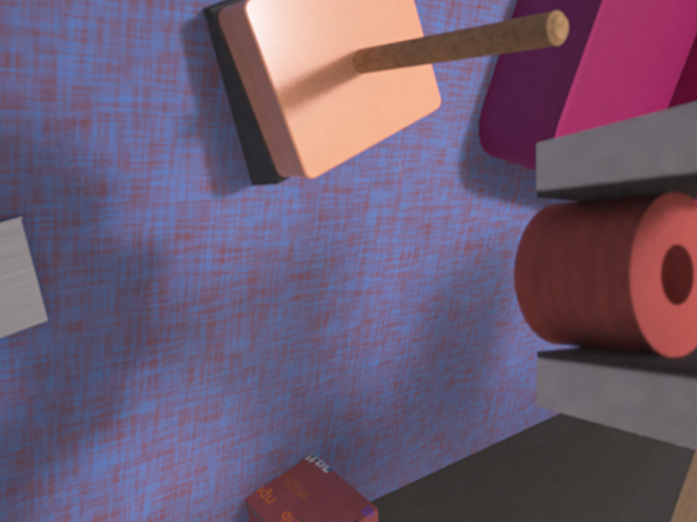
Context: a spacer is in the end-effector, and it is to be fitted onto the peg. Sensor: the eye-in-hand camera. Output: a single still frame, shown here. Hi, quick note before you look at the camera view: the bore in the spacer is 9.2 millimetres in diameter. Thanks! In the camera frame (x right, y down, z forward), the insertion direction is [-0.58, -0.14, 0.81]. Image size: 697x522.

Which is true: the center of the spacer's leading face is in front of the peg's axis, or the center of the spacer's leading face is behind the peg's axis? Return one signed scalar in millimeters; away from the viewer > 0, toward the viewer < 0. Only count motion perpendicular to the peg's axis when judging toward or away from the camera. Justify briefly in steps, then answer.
Leading end at (560,274), peg at (561,27)
Gap along the axis ≈ 9.1 mm
Pushed straight on, it lands at (518,266)
Its miss has a component of 31.4 px toward the viewer
Scale that way ≈ 3.49 px/mm
Offset = 31.4 / 3.49 = 9.0 mm
=> -9.0
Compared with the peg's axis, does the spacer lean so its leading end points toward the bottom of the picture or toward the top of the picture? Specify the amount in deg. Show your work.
Leading end at (560,274)
20 mm back along its center line: (672,274)
If it were straight, that would be at (673,293)
The difference has a component of 18.8 px toward the top of the picture
At about 6.55 px/mm, that's 18.8 / 6.55 = 2.9 mm
Its tail end leans asin(2.9 / 20) = 8° that way, so its leading end points toward the bottom of the picture
=> down, 8°
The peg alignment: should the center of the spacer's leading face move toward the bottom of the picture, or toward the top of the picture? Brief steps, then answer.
Leading end at (560,274), peg at (561,27)
Gap along the axis ≈ 9.1 mm
Pushed straight on, it lands at (518,266)
Its miss has a component of 239.5 px toward the bottom of the picture
Scale that way ≈ 5.54 px/mm
Offset = 239.5 / 5.54 = 43.2 mm
=> up
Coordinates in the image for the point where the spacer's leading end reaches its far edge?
(602,266)
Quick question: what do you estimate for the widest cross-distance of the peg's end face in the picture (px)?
23 px
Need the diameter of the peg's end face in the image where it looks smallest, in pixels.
14 px
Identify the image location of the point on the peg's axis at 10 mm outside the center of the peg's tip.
(612,18)
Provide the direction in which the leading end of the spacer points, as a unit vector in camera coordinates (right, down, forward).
[-0.56, 0.00, 0.83]
